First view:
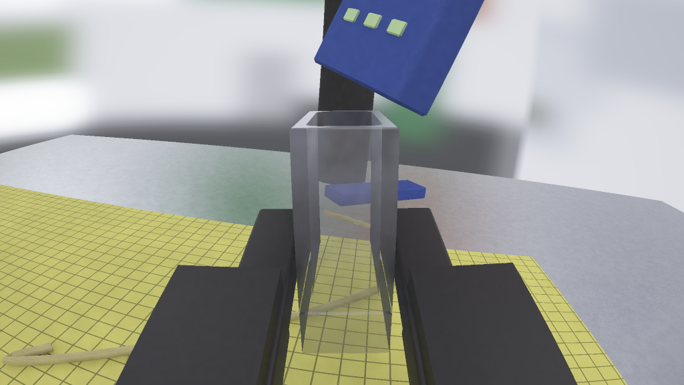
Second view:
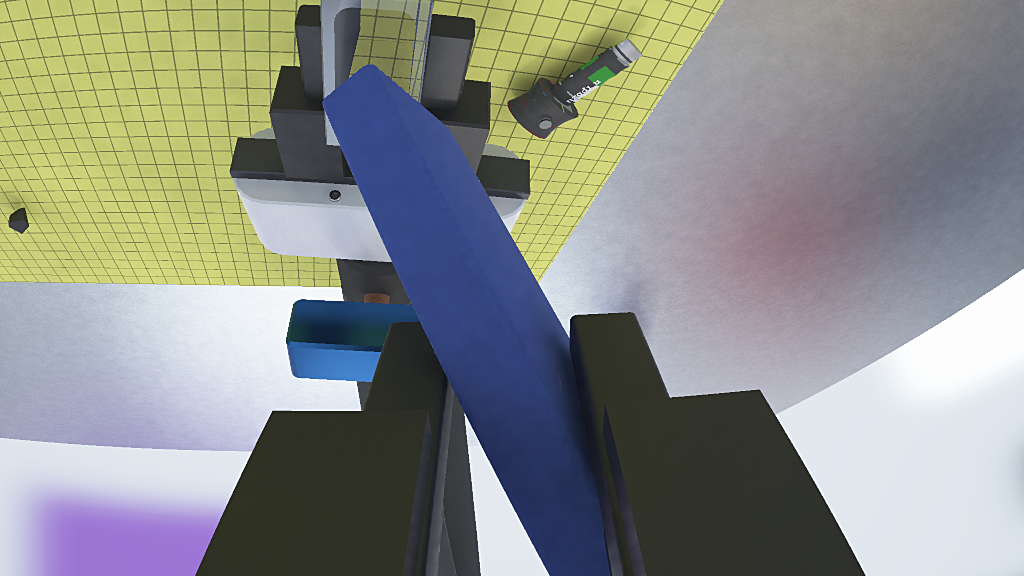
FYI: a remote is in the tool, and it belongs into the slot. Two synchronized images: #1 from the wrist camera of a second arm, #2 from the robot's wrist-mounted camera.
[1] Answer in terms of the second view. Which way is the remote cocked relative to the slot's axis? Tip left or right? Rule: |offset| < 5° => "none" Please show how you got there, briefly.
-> Tip at (390, 116)
50 mm back along its center line: (482, 291)
If it were straight, that would be at (370, 304)
The difference has a component of 112.4 px right
At about 5.1 px/mm, that's 112.4 / 5.1 = 22.0 mm
Its tail end leans asin(22.0 / 50) = 26° that way, so its tip points left
=> left

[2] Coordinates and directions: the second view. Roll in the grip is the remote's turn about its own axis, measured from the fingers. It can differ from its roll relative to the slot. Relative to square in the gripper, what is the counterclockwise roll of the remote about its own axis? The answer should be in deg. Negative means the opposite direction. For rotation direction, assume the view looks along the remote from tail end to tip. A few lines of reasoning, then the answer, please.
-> Across its tip, its midline runs from (370, 132) to (411, 100)
Square in the fingers, that would run from (366, 127) to (415, 105)
So it's rolled about 23° counterclockwise
=> 23

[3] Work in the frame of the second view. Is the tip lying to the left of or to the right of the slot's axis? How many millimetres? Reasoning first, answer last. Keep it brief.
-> Tip at (390, 116), slot at (372, 81)
Gap along the axis ≈ 8.9 mm
Pushed straight in, it lands at (394, 91)
Its miss has a component of 23.6 px right
Scale that way ≈ 4.03 px/mm
Offset = 23.6 / 4.03 = 5.9 mm
=> right, 5.9 mm

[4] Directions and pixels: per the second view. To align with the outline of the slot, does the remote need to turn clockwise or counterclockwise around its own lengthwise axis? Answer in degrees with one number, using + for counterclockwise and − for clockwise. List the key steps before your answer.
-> Across its tip, its midline runs from (370, 132) to (411, 100)
Matched to the slot, that would run from (365, 122) to (415, 110)
So it's rolled about 37° counterclockwise
=> -37

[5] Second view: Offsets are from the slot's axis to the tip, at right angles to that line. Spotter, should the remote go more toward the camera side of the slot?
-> Yes

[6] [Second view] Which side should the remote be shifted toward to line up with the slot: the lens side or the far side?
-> the lens side
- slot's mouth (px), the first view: (344, 117)
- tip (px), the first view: (364, 86)
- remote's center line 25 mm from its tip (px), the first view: (403, 7)
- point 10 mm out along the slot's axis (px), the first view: (343, 82)
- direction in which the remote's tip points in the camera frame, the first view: [-0.43, 0.86, 0.29]
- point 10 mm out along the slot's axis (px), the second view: (367, 109)
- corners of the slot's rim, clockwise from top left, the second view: (334, 6), (417, 12), (403, 143), (336, 138)
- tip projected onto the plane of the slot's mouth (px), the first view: (364, 117)

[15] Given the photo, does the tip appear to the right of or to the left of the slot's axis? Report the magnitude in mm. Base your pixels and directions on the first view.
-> right, 5.7 mm

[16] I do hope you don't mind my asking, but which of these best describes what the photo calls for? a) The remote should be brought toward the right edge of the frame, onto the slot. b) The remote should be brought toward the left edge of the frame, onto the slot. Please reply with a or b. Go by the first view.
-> b
